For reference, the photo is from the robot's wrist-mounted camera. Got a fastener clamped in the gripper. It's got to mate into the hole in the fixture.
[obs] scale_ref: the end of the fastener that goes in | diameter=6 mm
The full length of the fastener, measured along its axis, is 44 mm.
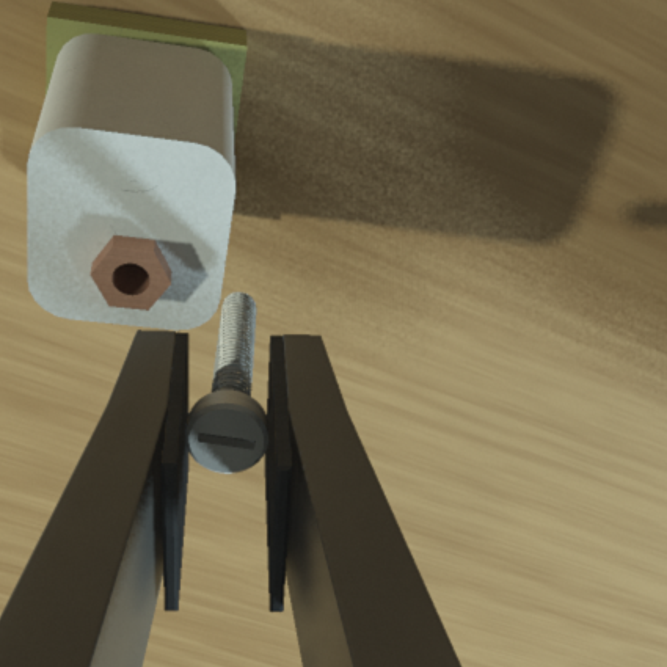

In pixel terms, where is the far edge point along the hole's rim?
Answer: (131, 295)
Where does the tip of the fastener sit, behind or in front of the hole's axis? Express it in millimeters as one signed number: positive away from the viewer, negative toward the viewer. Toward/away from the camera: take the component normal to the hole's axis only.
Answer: 3.3
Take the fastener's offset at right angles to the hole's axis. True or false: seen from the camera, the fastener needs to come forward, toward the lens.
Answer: True
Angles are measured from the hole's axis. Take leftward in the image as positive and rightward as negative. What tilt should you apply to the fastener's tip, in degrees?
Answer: 4°
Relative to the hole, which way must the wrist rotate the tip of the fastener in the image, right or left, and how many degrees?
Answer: Left, 4 degrees
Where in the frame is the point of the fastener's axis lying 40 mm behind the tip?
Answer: (227, 427)
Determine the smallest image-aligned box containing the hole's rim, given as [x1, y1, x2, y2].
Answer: [111, 263, 149, 295]
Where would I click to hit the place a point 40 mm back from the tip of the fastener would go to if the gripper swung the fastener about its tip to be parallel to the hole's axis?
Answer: (244, 462)
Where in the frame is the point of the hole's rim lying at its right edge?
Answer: (149, 280)
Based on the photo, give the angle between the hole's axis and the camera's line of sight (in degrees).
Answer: 32 degrees
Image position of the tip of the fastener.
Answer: (239, 306)
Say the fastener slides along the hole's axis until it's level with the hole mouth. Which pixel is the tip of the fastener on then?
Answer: (239, 301)
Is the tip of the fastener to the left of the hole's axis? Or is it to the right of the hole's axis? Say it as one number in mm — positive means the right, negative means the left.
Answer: 18.4
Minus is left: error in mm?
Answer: 18.4 mm
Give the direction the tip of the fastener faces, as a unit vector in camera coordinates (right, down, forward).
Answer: [-0.01, -0.54, 0.84]
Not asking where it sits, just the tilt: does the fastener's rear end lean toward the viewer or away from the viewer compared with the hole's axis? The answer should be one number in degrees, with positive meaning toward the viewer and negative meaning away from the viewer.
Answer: 9
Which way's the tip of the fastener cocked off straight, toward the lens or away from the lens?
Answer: Away
